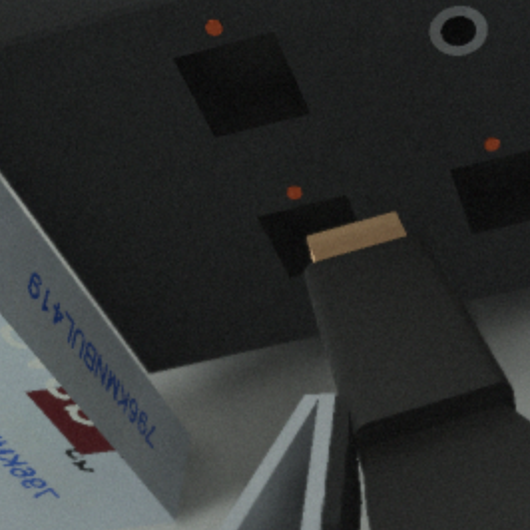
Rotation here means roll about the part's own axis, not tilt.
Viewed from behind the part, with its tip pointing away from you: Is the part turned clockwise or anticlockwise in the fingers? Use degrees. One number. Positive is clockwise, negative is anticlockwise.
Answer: -7
